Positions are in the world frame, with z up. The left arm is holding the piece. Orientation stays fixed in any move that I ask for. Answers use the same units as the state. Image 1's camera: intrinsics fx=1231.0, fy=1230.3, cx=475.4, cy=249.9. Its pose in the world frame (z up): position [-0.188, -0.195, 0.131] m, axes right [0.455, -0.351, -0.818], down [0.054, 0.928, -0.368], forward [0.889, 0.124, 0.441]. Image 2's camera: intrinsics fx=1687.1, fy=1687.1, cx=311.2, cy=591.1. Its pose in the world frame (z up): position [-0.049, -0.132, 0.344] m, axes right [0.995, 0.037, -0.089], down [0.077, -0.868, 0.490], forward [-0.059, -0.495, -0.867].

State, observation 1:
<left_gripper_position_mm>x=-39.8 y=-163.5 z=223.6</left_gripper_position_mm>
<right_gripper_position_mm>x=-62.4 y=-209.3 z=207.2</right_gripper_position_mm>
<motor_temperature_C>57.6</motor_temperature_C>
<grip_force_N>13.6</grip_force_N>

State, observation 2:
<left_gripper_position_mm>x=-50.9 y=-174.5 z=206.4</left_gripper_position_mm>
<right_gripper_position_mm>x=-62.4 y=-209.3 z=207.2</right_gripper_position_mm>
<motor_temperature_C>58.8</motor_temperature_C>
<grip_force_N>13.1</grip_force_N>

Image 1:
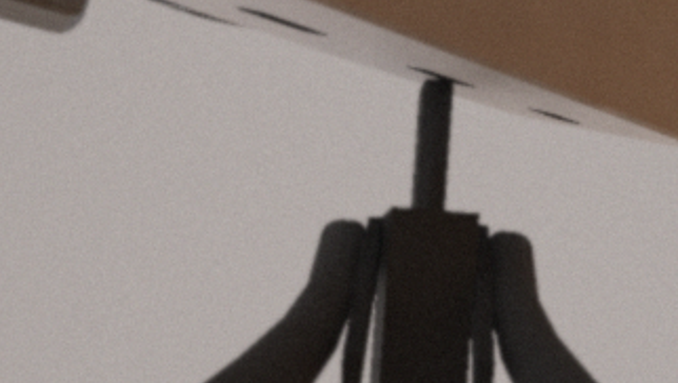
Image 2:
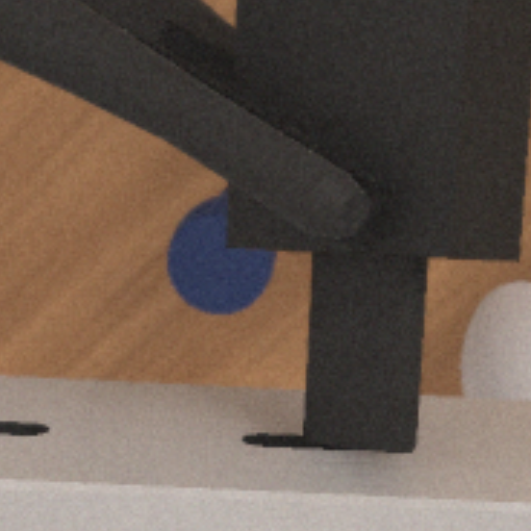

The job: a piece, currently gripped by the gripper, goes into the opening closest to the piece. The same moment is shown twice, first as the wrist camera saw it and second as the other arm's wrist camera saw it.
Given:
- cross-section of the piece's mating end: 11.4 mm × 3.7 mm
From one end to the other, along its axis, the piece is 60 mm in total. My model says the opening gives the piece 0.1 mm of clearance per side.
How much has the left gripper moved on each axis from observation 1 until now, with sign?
x=-11.1 y=-11.0 z=-17.2

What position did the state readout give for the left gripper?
x=-50.9 y=-174.5 z=206.4

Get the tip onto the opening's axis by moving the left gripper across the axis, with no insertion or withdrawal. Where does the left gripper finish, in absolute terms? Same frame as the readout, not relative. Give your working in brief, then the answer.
Now at x=-50.9 y=-174.5 z=206.4
Move by x=-4.6 y=-0.5 z=-3.1
x: -50.9 - 4.6 = -55.5
y: -174.5 - 0.5 = -175.0
z: 206.4 - 3.1 = 203.3
=> x=-55.5 y=-175.0 z=203.3
